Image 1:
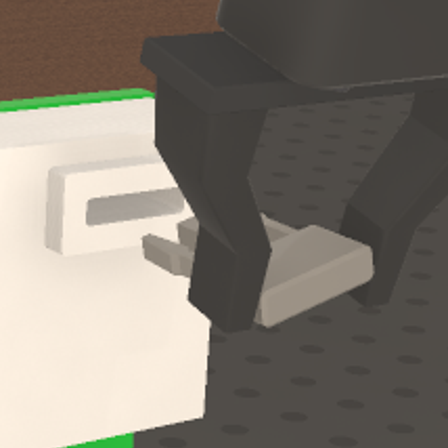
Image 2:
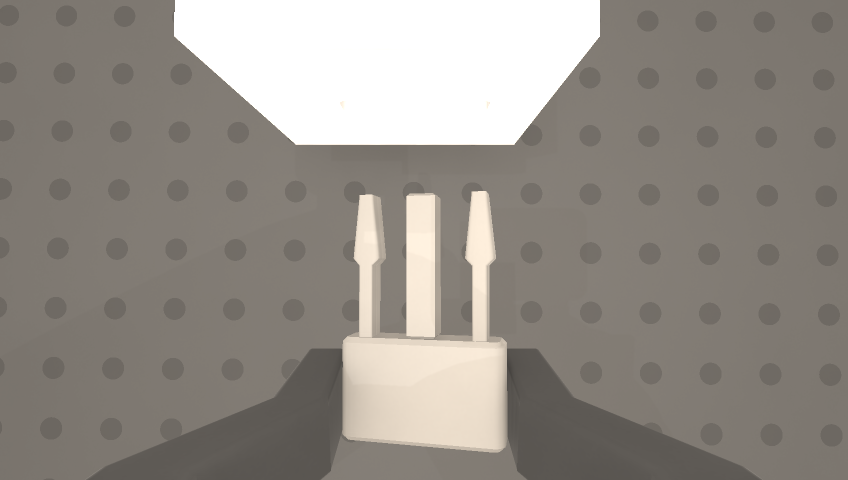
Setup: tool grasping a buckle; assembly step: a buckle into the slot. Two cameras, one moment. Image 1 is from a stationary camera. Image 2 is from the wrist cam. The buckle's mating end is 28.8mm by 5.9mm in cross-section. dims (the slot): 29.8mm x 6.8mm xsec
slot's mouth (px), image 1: [136, 206]
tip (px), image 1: [186, 230]
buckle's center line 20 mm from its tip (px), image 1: [238, 252]
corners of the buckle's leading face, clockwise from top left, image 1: [141, 237], [227, 201], [229, 223], [144, 259]
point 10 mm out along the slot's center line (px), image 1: [160, 216]
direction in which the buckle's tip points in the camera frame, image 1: [-0.61, -0.32, 0.72]
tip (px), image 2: [424, 194]
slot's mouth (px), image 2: [415, 106]
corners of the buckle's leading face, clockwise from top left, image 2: [358, 194], [486, 190], [489, 194], [368, 198]
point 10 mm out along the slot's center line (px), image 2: [414, 155]
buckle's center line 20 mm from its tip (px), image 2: [424, 293]
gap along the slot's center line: 17.8 mm
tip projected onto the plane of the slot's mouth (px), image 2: [424, 108]
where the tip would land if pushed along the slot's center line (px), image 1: [141, 211]
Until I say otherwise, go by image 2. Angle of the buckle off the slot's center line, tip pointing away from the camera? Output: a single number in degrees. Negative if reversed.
0
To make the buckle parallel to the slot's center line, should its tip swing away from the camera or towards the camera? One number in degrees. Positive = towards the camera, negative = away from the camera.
0
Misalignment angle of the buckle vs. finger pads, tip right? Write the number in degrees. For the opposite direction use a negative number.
0
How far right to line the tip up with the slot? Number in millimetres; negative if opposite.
-1.8
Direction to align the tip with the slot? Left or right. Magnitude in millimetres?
1.8 mm left
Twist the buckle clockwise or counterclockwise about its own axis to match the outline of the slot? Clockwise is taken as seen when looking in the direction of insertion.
clockwise
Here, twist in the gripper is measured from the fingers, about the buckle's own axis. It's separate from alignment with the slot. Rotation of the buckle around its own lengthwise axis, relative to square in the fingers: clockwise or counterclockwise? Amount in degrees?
13° counterclockwise
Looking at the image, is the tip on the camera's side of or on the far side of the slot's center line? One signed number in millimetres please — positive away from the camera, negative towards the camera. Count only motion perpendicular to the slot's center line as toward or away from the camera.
1.5
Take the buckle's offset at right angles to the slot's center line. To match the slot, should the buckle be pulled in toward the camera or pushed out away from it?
Pulled in
